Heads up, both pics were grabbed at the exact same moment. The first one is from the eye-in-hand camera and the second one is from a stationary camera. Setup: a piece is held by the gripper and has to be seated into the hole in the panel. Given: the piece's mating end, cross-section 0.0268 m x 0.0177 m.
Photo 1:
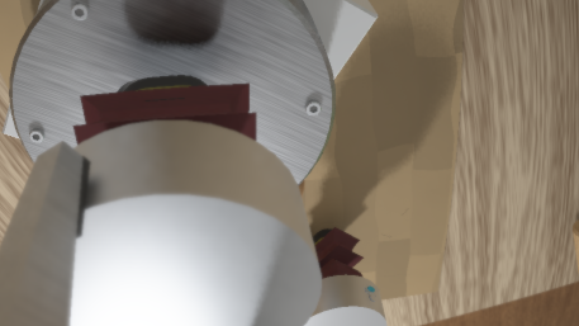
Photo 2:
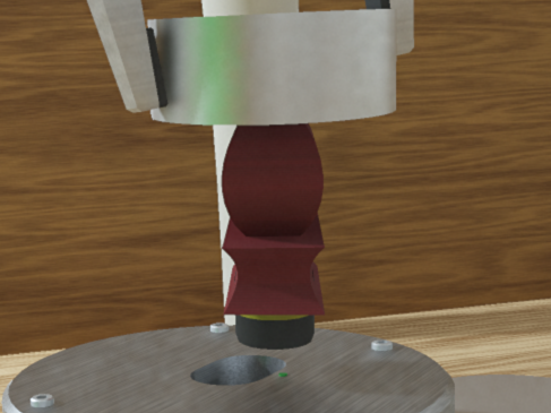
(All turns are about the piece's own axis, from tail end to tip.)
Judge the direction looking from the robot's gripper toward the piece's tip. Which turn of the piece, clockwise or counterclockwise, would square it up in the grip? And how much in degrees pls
Counterclockwise, 31°

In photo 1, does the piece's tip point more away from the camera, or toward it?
Away
